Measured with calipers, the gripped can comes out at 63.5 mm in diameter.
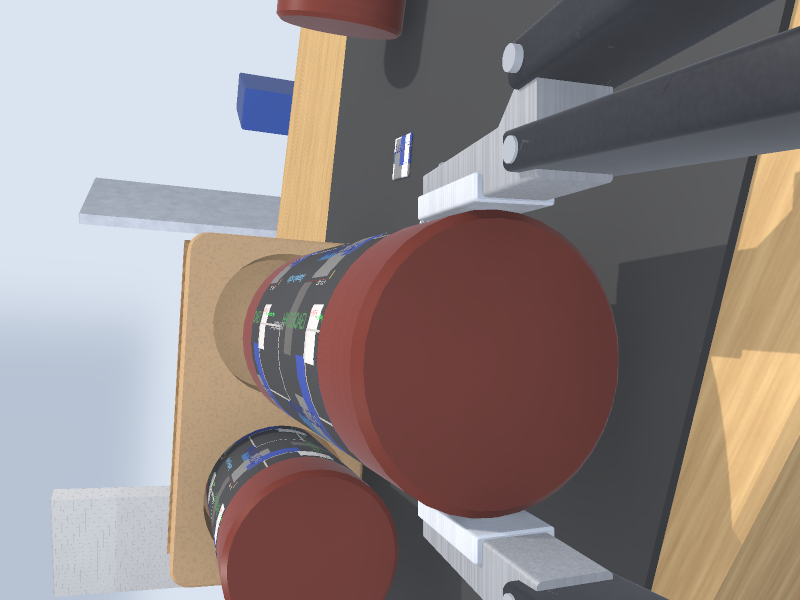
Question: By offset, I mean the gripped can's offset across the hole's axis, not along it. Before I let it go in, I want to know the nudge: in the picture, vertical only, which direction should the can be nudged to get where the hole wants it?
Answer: Up

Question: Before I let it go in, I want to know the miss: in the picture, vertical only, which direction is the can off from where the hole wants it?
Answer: Down

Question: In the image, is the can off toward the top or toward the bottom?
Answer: Bottom

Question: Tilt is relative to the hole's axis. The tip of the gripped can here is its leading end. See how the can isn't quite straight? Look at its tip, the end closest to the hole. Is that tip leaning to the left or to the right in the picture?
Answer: Left

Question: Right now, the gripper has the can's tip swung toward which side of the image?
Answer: Left

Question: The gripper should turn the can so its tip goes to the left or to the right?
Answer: So the tip goes to the right.

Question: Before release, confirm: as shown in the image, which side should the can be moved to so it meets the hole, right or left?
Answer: Left
